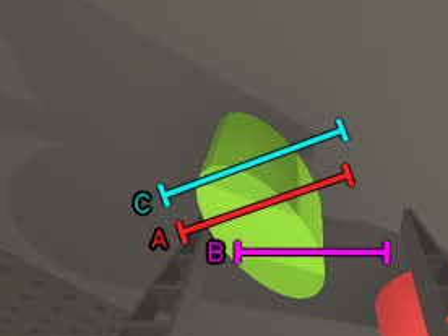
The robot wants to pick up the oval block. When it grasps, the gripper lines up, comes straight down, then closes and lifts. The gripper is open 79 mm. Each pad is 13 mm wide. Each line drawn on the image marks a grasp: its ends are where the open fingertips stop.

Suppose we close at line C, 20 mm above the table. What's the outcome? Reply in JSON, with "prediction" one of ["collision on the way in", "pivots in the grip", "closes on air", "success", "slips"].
{"prediction": "success"}
